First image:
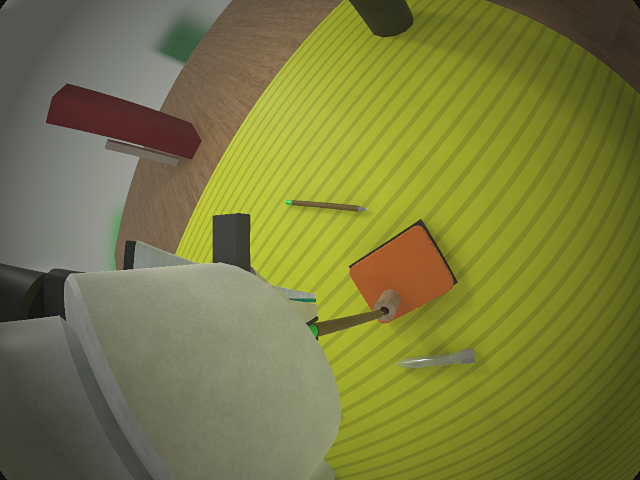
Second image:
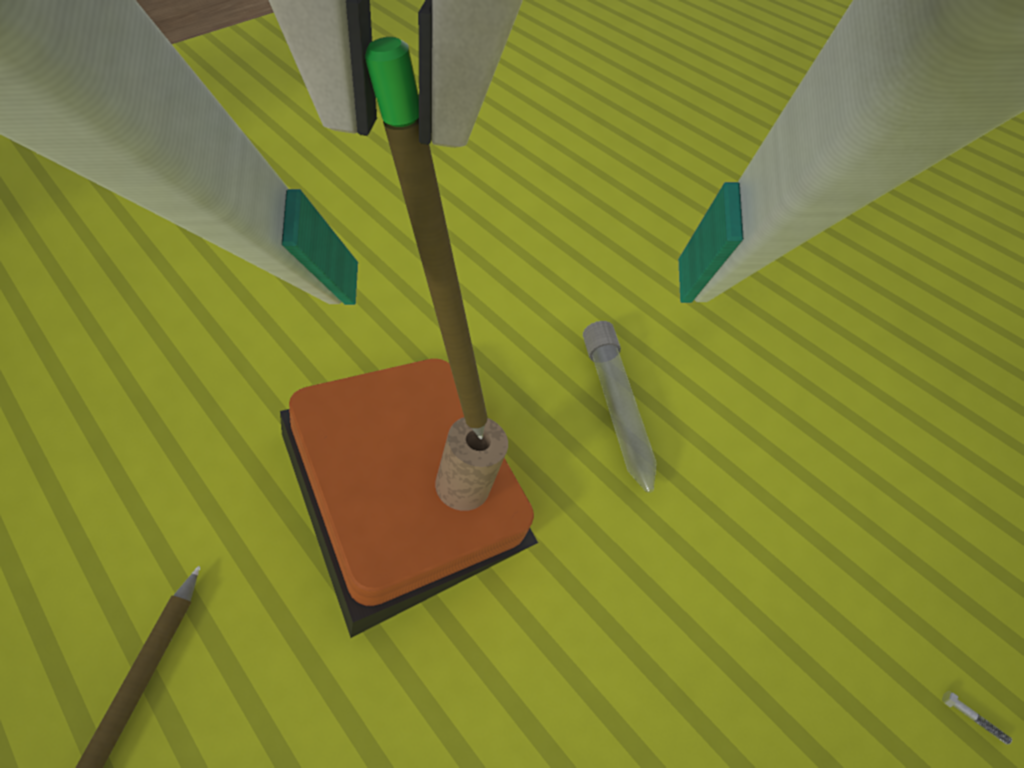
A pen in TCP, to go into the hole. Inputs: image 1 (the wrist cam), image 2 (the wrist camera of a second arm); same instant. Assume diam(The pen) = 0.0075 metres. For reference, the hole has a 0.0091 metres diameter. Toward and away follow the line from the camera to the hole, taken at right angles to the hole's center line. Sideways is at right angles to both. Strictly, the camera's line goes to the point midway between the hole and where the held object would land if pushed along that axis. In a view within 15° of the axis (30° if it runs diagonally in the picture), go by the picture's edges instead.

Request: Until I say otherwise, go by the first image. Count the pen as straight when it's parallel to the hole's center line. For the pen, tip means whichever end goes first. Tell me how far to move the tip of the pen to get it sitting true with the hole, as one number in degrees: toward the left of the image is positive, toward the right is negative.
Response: 13°
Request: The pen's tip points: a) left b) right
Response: b
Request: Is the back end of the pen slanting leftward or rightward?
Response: It slants leftward.
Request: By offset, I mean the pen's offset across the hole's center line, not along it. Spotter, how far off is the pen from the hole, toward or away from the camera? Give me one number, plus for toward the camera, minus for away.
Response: -0.8 mm
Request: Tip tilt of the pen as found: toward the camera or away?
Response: As found, the tip is tilted 14° away from the camera.
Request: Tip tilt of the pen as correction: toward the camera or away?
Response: As correction, the tip should be tilted 14° toward the camera.
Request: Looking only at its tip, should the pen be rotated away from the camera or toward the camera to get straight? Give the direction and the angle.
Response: Toward the camera, 14°
